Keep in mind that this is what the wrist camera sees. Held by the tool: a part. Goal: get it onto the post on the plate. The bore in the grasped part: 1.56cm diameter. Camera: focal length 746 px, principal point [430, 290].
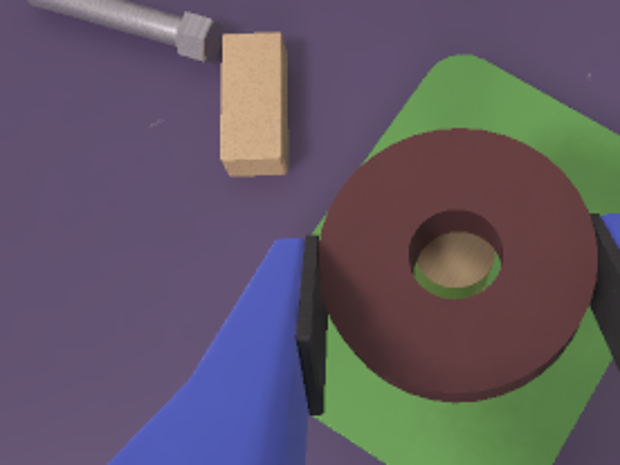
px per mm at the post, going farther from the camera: 5.2
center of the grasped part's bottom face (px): [458, 273]

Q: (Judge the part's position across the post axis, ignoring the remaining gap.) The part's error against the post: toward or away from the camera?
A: Toward

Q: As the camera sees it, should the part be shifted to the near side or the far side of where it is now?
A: the far side
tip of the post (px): [454, 248]

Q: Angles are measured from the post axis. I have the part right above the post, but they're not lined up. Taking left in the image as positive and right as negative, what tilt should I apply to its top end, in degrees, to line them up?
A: -6°

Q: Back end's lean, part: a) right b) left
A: b
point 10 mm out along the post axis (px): [458, 229]
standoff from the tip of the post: 2.5 mm

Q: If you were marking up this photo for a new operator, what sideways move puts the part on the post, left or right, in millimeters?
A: Left, 1.4 mm
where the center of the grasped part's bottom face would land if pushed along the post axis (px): [457, 277]
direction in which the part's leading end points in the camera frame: [0.07, 0.29, 0.95]
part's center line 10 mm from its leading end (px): [455, 254]
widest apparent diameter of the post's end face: 82 px
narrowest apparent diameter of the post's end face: 77 px
